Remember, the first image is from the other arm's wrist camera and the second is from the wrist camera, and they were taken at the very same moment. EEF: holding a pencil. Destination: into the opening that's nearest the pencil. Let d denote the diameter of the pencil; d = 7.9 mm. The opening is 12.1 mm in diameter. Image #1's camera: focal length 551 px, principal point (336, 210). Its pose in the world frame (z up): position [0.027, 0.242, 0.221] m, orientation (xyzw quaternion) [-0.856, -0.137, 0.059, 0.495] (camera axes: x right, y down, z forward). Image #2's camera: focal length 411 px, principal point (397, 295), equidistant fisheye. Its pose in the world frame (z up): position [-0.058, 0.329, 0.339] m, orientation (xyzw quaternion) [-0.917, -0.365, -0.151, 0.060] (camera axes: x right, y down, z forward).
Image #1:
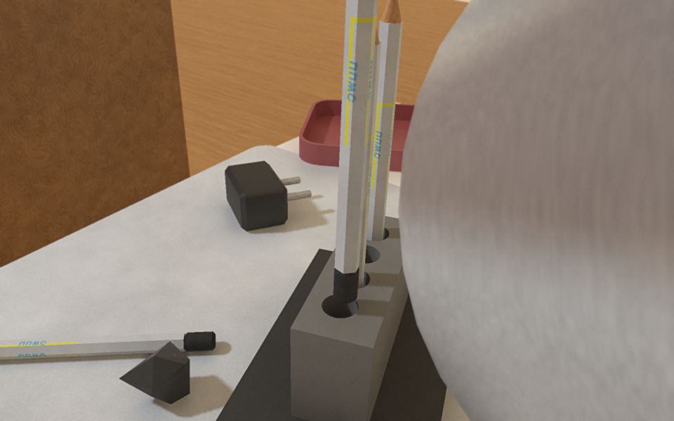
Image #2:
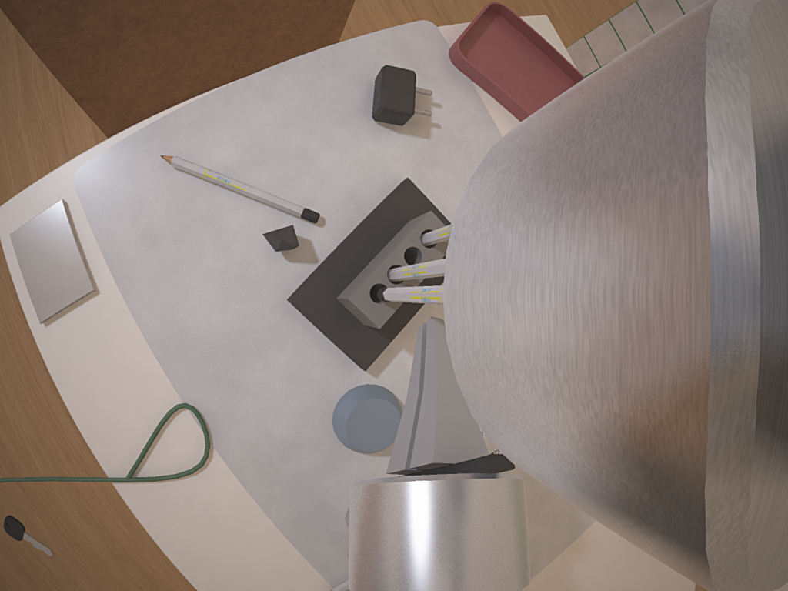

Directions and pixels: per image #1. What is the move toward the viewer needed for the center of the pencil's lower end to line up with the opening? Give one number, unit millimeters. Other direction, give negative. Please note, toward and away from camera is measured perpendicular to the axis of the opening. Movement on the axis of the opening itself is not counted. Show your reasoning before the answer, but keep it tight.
Image #1: leading end at (345, 297), opening at (340, 305)
Image #2: leading end at (383, 294), opening at (379, 293)
Let g be the gap along the axis, d the offset away from image #1's camera, and s the offset to the right in image #1
s ≈ 1.5 mm
In image #1 it looks 2.7 mm out along the axis: 0.77 g + 0.64 d = 2.7
In image #2 it looks 0.7 mm across the axis (down is positive): -0.87 d + 0.5 s = 0.7
Solving: g = 3.5 mm, d = 0.1 mm
Answer: 0.1

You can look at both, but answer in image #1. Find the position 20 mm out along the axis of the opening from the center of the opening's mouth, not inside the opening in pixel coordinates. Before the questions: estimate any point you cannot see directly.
(342, 255)

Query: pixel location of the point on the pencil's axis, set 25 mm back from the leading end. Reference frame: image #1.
(348, 232)

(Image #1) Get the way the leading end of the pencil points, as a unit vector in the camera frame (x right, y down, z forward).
[-0.04, 0.86, 0.51]

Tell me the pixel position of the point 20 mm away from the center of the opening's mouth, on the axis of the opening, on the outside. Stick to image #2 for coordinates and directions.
(389, 293)

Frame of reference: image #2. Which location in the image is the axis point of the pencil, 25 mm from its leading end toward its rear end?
(396, 294)

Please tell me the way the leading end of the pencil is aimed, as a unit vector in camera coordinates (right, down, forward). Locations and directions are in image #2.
[-0.32, 0.00, 0.95]

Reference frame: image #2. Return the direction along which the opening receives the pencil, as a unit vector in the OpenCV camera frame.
[-0.32, 0.00, 0.95]

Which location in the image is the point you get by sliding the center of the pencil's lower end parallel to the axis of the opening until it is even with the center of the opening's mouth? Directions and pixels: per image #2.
(381, 294)

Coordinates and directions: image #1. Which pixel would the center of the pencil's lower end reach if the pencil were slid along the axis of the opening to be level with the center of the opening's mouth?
(344, 305)
